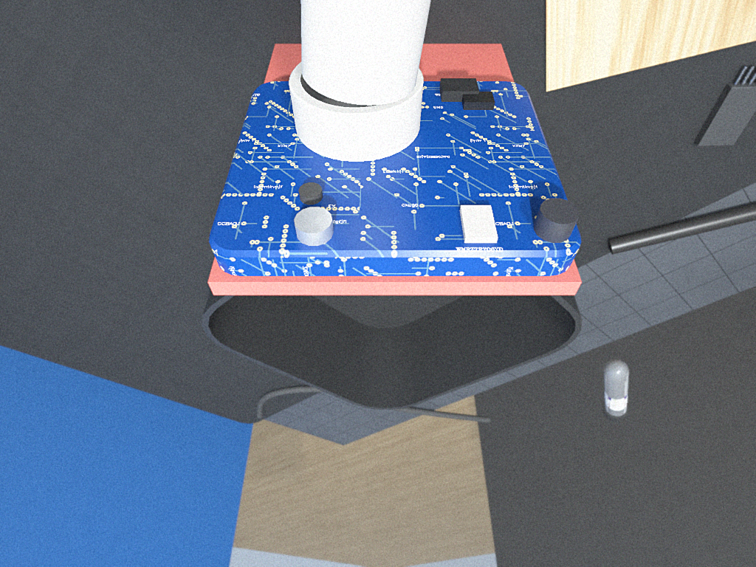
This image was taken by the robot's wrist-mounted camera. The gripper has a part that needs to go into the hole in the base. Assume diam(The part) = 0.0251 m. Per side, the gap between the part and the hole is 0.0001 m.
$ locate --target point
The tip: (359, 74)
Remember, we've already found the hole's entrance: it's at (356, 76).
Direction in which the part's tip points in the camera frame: [-0.11, 0.63, 0.77]

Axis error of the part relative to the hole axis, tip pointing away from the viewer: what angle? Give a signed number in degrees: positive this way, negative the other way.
-1
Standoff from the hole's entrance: 2 mm
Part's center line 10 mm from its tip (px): (363, 26)
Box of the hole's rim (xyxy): [300, 50, 411, 107]

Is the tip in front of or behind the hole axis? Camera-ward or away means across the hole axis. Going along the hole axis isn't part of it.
In front

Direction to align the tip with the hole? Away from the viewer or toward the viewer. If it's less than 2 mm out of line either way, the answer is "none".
Away
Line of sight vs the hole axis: 62°
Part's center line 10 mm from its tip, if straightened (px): (358, 26)
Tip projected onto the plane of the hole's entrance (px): (359, 84)
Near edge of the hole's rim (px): (357, 107)

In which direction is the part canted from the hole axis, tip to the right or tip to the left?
Left

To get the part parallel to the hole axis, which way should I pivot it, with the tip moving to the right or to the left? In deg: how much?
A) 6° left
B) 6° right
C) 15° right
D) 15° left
B
